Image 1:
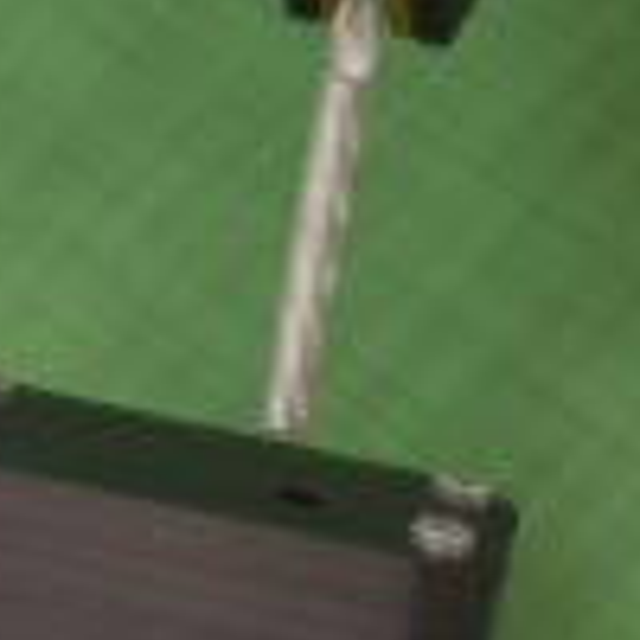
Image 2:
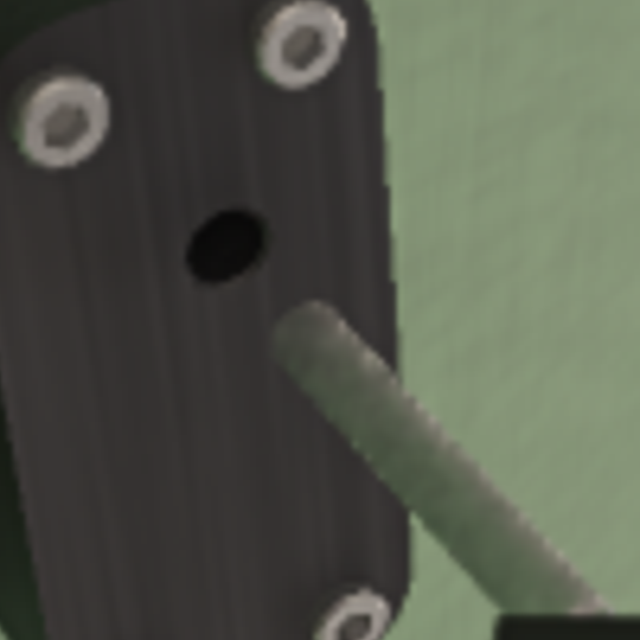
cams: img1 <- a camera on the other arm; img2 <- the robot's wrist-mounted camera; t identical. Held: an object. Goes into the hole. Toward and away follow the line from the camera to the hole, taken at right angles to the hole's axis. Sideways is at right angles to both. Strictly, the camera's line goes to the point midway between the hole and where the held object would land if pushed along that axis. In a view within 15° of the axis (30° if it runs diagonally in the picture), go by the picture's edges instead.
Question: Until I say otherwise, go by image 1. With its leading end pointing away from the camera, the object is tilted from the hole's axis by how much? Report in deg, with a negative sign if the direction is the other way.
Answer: 0
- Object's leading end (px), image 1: [283, 428]
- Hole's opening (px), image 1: [303, 495]
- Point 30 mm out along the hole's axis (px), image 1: [367, 152]
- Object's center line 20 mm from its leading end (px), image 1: [325, 198]
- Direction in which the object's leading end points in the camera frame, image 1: [-0.16, 0.91, 0.37]
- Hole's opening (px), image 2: [227, 250]
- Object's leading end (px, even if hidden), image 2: [300, 331]
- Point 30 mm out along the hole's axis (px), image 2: [493, 543]
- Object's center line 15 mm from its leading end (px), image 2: [431, 474]
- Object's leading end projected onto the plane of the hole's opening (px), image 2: [253, 279]
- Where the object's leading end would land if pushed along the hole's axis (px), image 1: [271, 493]
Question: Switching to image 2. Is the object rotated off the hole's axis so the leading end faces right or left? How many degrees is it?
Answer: 0°
